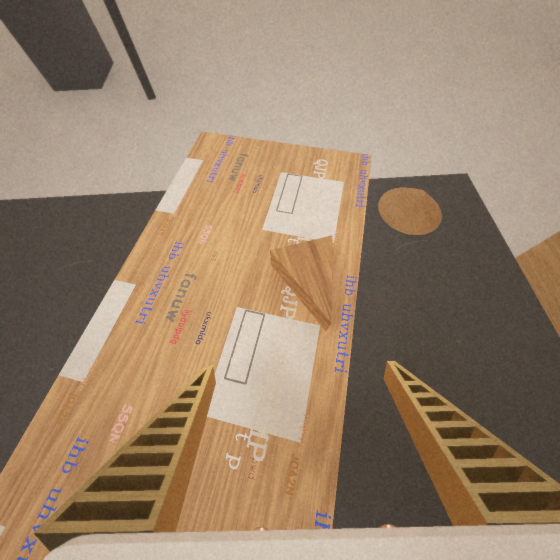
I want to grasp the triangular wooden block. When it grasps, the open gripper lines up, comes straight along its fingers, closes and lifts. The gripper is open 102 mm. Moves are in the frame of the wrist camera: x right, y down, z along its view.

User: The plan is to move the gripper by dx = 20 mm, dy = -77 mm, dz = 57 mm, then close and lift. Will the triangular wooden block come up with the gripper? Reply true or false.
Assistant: false

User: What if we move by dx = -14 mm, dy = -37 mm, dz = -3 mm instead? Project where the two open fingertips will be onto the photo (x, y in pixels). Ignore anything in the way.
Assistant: (189, 312) and (363, 307)

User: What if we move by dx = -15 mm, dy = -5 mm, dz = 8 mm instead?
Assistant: (193, 362) and (355, 358)

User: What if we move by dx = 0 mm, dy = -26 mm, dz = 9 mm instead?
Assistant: (218, 328) and (379, 324)

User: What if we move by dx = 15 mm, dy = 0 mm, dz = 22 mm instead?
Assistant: (245, 361) and (393, 358)

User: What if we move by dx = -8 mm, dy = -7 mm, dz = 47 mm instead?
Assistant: (220, 341) and (348, 338)

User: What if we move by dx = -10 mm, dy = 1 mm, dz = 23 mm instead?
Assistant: (208, 363) and (355, 359)

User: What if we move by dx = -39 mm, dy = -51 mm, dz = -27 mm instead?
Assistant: (120, 290) and (329, 285)

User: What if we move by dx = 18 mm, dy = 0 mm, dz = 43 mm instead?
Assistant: (253, 352) and (384, 349)
